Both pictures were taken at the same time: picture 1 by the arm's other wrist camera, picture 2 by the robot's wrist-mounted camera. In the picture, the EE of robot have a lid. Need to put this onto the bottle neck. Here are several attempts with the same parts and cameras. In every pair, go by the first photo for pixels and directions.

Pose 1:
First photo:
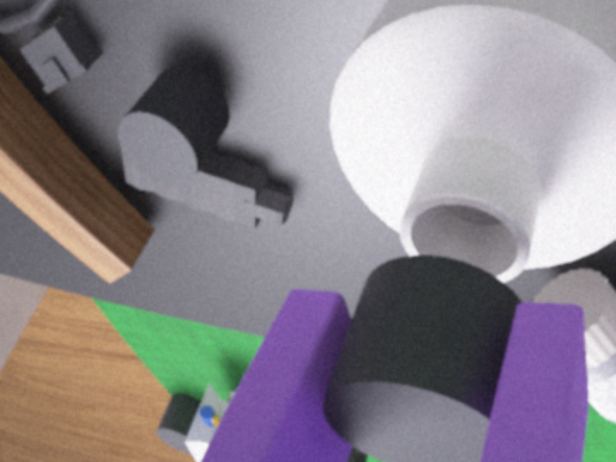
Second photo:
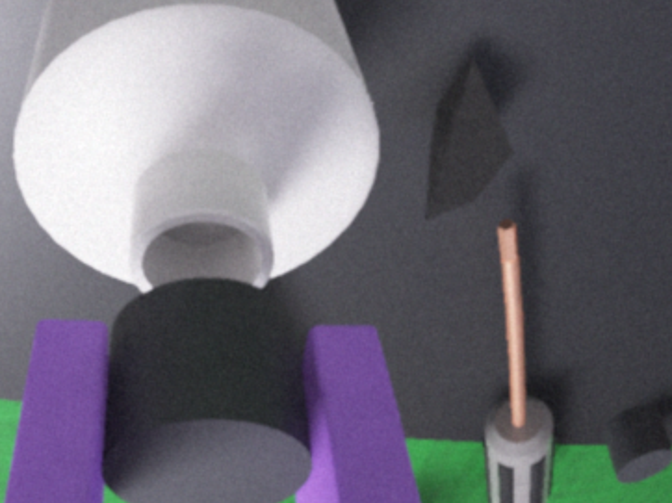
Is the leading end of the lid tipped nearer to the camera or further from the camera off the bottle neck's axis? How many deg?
0.0 degrees

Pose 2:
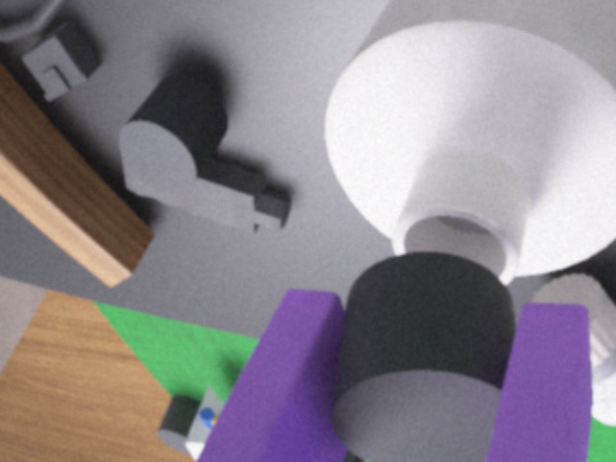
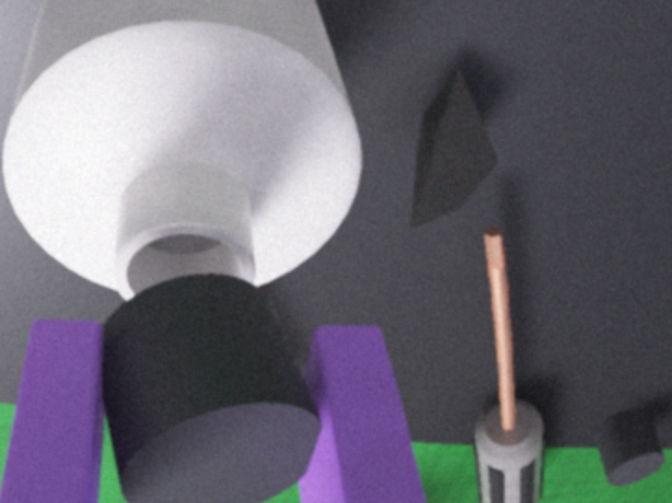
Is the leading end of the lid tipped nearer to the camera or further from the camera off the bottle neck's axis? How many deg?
7.9 degrees further

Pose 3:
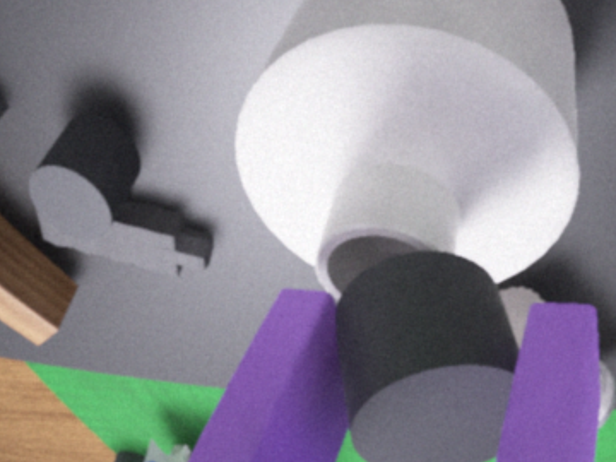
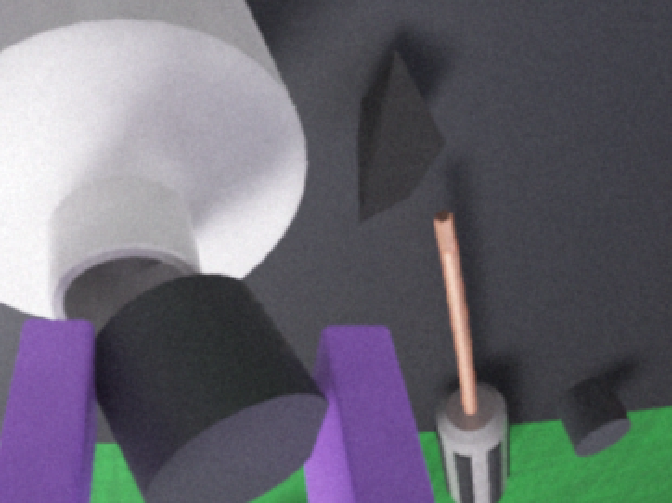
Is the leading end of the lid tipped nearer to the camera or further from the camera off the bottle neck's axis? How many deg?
6.9 degrees further
